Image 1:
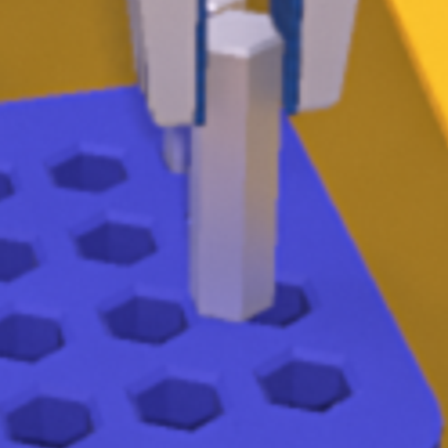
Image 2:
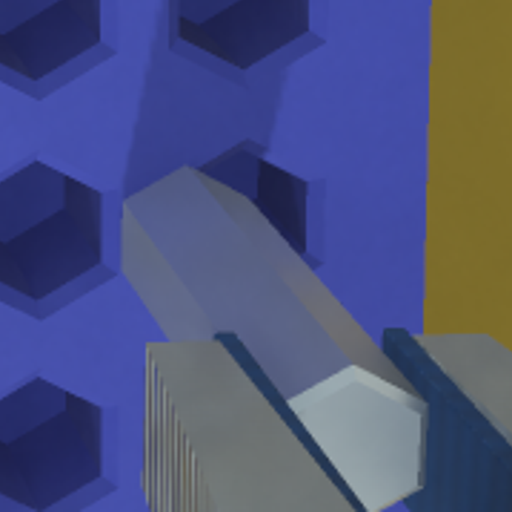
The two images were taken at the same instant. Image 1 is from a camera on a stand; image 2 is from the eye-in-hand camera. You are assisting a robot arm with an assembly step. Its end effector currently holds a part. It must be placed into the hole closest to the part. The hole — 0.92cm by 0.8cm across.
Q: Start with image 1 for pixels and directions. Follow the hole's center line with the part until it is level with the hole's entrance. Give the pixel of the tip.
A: [230, 302]
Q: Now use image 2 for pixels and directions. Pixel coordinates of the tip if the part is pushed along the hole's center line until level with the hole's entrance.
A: [181, 229]
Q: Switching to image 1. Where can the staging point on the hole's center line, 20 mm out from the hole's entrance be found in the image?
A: [275, 126]
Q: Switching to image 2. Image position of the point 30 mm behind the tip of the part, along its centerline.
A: [346, 444]
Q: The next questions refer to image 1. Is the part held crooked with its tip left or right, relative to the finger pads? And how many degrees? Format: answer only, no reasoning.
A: 0°
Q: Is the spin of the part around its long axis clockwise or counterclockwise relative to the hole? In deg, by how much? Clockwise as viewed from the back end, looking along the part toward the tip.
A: Clockwise, 1°
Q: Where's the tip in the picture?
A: [230, 301]
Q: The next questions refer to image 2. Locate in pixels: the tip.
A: [181, 230]
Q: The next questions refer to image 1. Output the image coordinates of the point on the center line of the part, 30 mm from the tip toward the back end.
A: [237, 37]
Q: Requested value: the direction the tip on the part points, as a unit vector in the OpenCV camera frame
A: [0.04, 0.76, 0.65]
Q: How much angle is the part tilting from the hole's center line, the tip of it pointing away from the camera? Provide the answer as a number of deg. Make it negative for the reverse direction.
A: 0
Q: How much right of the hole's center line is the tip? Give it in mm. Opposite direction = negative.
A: -4
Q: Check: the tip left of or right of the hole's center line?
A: Left
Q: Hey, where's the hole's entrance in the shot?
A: [269, 296]
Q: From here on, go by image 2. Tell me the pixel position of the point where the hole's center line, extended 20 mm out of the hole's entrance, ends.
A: [357, 357]
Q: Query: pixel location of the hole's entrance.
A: [246, 225]
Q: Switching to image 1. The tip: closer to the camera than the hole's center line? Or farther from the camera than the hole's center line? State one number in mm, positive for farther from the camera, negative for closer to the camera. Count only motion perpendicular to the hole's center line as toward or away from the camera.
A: -1
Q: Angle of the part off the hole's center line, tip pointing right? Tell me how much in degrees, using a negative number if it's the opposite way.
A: 0
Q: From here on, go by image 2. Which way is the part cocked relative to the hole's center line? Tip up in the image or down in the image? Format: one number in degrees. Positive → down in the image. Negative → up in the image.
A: 0
